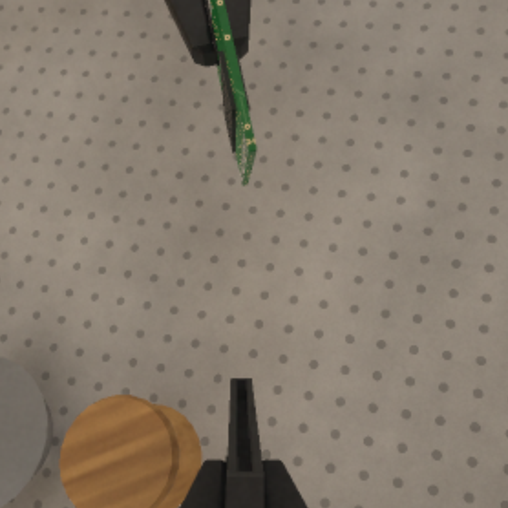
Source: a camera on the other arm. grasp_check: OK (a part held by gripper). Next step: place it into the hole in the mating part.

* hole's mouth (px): [242, 412]
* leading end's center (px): [248, 172]
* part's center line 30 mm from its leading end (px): [221, 51]
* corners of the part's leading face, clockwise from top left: [248, 153], [257, 151], [248, 184], [242, 185]
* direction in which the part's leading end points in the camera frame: [0.22, 0.98, 0.02]
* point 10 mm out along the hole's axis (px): [242, 370]
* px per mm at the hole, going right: 4.2
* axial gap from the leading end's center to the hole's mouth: 57 mm
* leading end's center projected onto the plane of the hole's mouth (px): [248, 409]
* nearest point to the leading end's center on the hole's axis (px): [242, 171]
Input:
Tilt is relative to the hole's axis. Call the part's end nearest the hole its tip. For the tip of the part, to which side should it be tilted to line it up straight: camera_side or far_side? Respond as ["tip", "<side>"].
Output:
["tip", "camera_side"]
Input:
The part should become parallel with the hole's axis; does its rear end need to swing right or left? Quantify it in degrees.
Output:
right, 13°
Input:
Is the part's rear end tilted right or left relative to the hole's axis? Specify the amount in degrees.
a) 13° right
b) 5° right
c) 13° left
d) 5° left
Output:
c
